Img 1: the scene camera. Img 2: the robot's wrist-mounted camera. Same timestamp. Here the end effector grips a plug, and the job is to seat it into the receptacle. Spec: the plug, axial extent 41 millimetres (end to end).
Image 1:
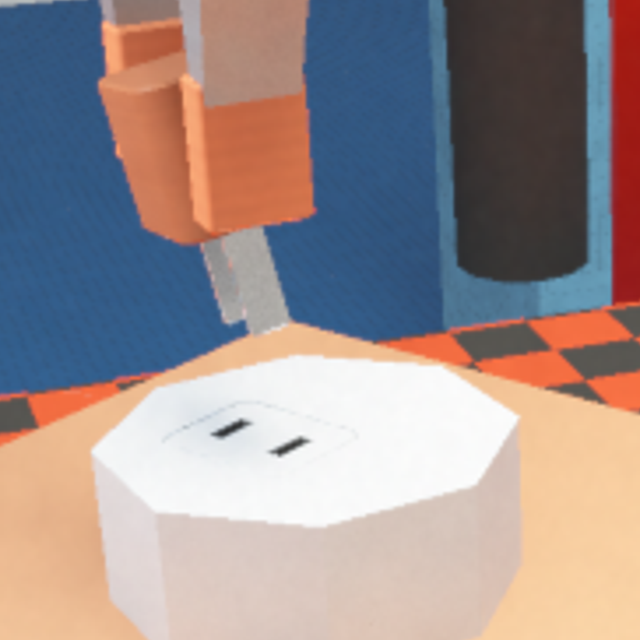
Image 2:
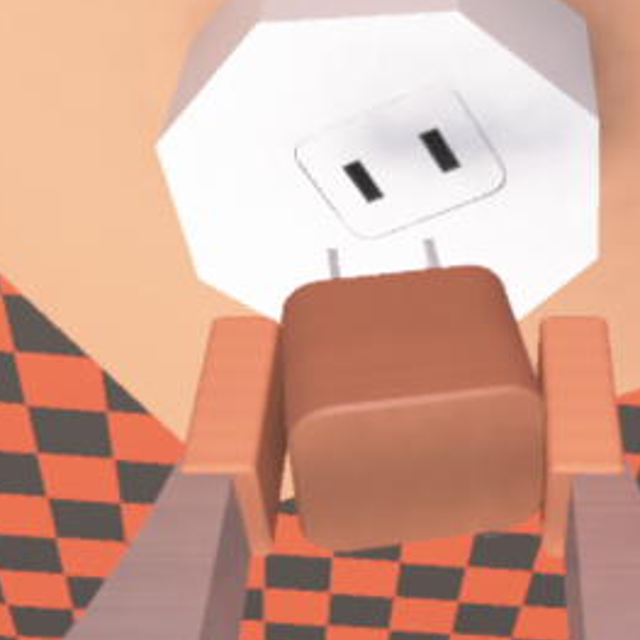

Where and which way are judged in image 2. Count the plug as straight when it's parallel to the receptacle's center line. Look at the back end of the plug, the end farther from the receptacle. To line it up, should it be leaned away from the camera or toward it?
Away

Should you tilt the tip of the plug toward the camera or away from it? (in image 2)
toward
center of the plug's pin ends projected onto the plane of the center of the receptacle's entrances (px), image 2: (389, 169)
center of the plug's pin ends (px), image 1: (257, 324)
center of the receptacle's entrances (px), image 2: (401, 166)

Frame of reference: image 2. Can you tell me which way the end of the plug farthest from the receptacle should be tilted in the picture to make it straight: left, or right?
Left

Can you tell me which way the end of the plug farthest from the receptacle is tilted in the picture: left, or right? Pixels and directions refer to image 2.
Right
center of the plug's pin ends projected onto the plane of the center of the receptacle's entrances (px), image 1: (267, 440)
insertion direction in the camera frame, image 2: [0.00, -0.70, 0.71]
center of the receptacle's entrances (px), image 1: (260, 437)
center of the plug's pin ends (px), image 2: (381, 261)
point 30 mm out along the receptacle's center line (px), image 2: (391, 313)

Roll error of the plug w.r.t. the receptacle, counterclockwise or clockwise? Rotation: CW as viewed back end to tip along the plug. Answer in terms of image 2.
clockwise

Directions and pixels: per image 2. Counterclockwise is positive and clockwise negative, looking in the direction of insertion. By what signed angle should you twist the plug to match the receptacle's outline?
+27°
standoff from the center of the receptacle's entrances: 19.8 mm
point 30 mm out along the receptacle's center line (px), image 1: (245, 258)

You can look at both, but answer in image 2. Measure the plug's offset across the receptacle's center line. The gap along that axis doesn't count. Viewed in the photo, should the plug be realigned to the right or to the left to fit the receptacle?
Right

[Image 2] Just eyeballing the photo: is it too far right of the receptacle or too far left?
It's too far left.
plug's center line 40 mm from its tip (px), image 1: (180, 72)
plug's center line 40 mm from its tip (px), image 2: (421, 468)
